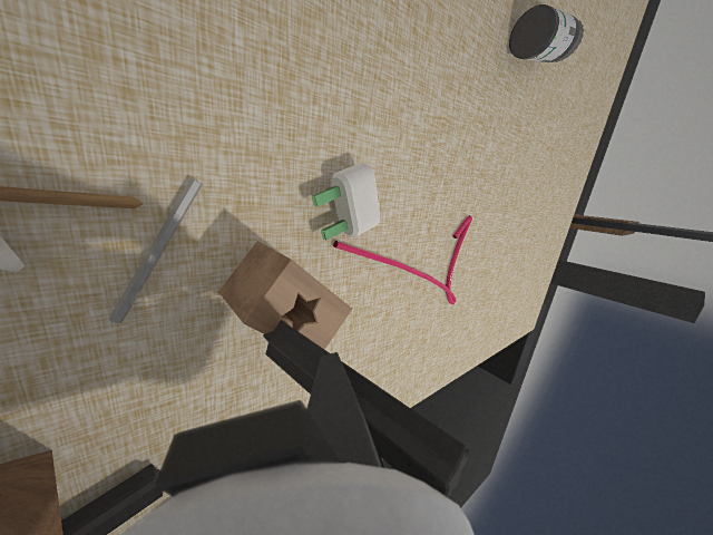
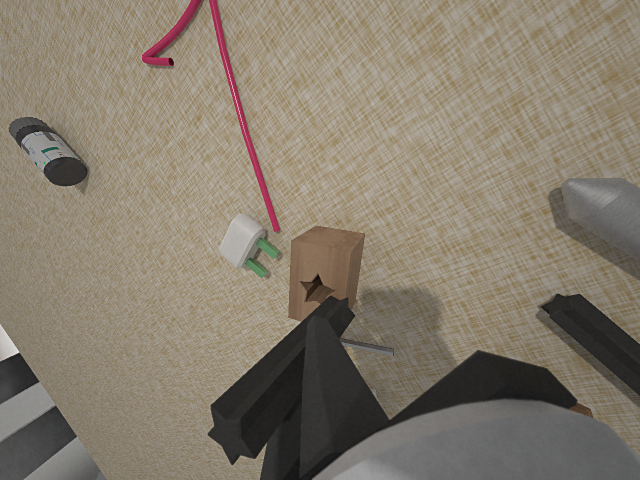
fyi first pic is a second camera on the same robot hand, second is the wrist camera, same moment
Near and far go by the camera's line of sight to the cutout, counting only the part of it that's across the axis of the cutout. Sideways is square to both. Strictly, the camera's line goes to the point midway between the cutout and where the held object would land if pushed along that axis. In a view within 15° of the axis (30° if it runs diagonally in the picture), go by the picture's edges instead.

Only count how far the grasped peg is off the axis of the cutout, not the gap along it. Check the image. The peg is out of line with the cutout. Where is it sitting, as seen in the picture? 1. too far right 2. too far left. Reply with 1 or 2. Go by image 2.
1
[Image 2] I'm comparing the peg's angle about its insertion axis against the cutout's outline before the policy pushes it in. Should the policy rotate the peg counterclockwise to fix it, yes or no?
Yes.
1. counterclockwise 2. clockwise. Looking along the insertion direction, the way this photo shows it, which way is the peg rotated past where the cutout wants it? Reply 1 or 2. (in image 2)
2
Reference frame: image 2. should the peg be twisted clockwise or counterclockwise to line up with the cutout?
counterclockwise
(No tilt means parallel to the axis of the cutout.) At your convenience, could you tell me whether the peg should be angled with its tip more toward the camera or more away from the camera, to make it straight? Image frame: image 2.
Toward
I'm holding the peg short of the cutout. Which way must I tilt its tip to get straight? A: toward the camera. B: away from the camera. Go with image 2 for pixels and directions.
A
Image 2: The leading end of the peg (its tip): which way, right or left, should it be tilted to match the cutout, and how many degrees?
Left, 7°
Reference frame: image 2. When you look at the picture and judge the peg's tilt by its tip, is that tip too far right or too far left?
The tip is too far right.
